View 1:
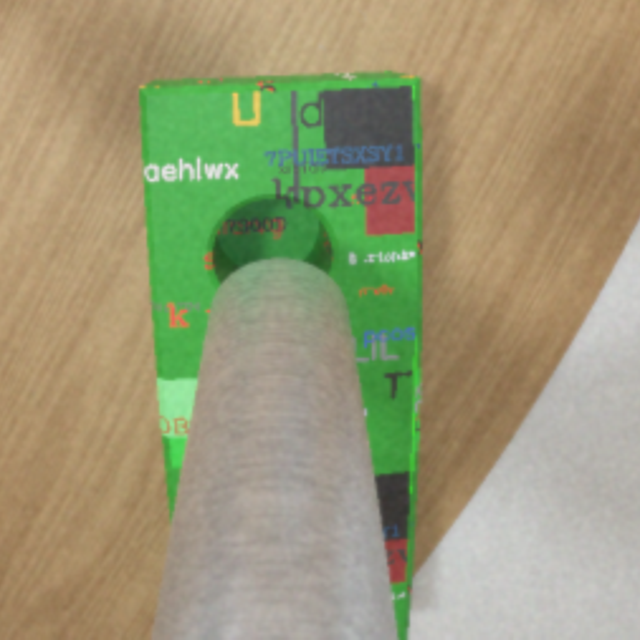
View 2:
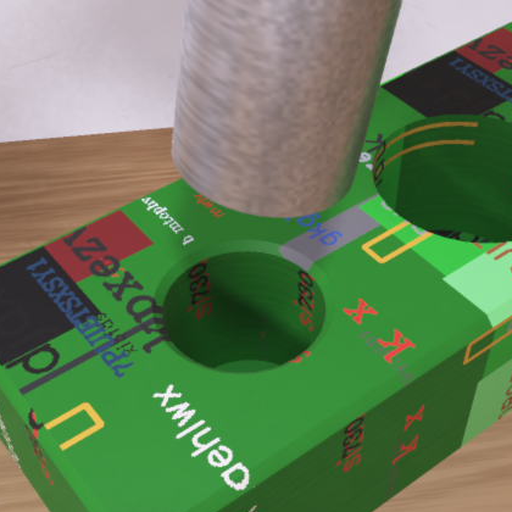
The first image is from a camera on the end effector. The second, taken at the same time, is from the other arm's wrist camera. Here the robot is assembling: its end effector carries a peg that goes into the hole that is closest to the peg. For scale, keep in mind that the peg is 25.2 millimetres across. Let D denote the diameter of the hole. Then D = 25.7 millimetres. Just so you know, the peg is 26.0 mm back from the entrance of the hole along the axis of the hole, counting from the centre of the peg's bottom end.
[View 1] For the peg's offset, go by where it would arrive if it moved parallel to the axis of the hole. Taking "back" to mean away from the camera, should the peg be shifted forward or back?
forward

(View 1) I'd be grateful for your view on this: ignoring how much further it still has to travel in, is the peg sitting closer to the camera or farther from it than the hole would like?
farther

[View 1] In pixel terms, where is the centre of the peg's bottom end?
(279, 319)

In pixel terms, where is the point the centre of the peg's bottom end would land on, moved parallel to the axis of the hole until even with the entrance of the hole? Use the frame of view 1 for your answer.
(272, 277)

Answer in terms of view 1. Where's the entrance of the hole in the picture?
(272, 258)

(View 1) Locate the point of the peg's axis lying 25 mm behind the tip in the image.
(278, 398)

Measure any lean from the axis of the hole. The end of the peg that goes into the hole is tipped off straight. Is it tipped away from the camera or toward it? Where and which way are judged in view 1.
toward

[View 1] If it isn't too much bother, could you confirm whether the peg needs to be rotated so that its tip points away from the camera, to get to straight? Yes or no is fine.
Yes

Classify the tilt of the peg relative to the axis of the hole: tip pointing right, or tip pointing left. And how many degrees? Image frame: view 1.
4° right

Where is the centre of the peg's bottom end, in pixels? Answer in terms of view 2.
(263, 158)

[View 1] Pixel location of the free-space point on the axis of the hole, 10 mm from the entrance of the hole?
(274, 272)

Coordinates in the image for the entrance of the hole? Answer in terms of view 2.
(243, 302)

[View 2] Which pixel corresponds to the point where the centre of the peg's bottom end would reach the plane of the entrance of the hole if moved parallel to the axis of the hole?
(266, 290)

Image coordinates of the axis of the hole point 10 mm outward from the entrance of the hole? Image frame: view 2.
(241, 256)

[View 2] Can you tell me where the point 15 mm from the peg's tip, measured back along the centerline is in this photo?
(281, 59)
